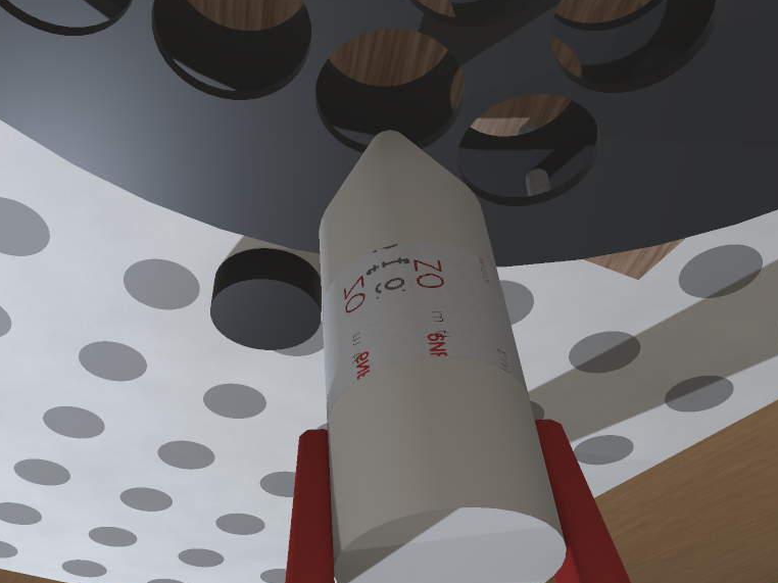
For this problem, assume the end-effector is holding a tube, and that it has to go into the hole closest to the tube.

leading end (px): (388, 146)
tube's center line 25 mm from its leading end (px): (402, 239)
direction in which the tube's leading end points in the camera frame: [-0.04, -0.76, 0.65]
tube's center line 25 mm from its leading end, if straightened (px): (392, 246)
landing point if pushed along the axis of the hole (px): (387, 114)
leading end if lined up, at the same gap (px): (390, 128)

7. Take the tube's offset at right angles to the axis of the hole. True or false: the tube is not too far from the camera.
False

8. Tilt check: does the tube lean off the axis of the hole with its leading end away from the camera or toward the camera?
away

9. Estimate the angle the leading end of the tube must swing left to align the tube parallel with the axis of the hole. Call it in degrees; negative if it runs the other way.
-4
